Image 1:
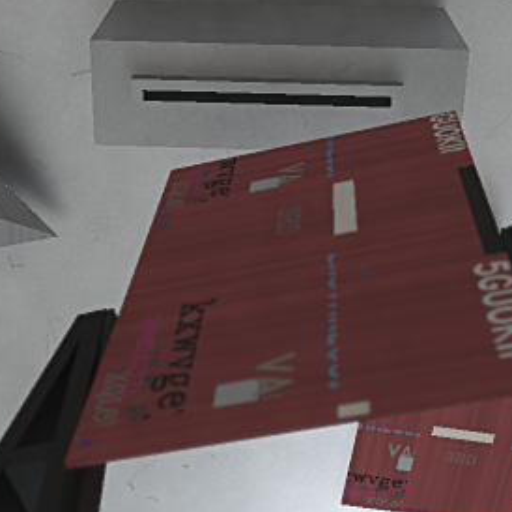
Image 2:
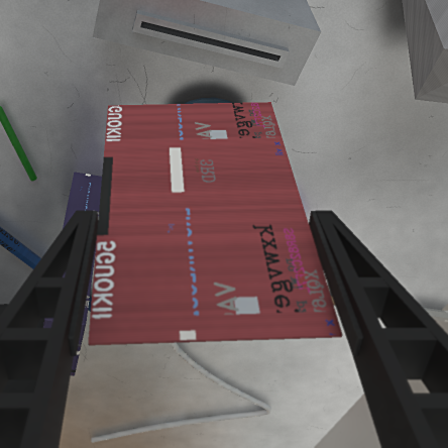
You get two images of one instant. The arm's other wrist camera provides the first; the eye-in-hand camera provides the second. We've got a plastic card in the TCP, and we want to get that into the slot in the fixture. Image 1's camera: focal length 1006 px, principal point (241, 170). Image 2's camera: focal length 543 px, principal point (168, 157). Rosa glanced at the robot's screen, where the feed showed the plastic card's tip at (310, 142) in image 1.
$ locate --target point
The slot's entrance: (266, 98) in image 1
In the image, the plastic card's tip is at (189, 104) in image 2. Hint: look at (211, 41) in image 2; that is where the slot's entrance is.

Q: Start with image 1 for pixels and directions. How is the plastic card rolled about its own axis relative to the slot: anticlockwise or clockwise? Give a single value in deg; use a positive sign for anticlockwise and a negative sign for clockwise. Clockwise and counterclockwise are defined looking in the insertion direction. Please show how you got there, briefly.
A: Across its tip, its midline runs from (178, 170) to (447, 113)
Matched to the slot, that would run from (173, 136) to (449, 148)
So it's rolled about 15° anticlockwise
So: 15

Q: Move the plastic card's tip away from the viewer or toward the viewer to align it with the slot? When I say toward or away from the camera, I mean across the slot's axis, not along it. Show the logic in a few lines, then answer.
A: Image 1: tip at (310, 142), slot at (266, 98)
Image 2: tip at (189, 104), slot at (211, 41)
Let g be the gap along the axis, d the offset away from image 1's camera, and s the offset to the right in image 1
s ≈ 8.8 mm
In image 1 it looks 7.8 mm out along the axis: 0.32 g + 0.94 d - 0.06 s = 7.8
In image 2 it looks 19.0 mm out along the axis: 0.48 g - 0.81 d - 0.33 s = 19.0
Solving: g = 38.5 mm, d = -4.2 mm
So: away

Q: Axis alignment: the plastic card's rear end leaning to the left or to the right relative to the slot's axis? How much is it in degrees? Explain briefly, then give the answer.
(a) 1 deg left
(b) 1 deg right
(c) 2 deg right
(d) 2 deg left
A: Tip at (310, 142)
50 mm back along its center line: (306, 270)
If it were straight, that would be at (319, 272)
The difference has a component of 13.5 px to the left
At about 7.13 px/mm, that's 13.5 / 7.13 = 1.9 mm
Its rear end leans asin(1.9 / 50) = 2° that way, so its tip points to the right
So: d

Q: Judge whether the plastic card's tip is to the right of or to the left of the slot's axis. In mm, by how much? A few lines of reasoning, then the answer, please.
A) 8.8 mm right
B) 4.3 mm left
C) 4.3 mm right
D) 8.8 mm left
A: Tip at (310, 142), slot at (266, 98)
Gap along the axis ≈ 38.5 mm
Pushed straight in, it lands at (305, 79)
Its miss has a component of 39.6 px to the right
Scale that way ≈ 4.5 px/mm
Offset = 39.6 / 4.5 = 8.8 mm
So: A
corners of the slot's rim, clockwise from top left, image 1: (142, 90), (391, 96), (390, 107), (142, 100)
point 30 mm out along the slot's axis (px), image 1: (264, 148)
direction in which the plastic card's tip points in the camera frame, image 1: [0.08, -0.38, 0.92]
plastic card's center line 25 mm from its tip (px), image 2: (195, 153)
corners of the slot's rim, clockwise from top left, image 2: (141, 21), (280, 55), (278, 61), (140, 27)
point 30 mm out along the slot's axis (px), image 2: (217, 84)
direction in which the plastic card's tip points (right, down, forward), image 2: [-0.04, -0.66, 0.75]
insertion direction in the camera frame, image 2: [0.00, -0.64, 0.77]
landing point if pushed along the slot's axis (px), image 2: (186, 47)

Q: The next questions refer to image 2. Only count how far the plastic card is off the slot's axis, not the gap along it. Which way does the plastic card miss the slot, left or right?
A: left

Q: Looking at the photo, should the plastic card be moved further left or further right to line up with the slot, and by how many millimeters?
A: Further right, 9.8 mm
